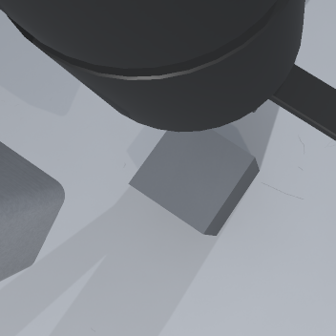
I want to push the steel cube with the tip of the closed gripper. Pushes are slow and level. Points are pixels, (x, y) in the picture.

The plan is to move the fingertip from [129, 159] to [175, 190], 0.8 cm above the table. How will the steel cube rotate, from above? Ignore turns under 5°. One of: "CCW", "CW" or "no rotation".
CCW
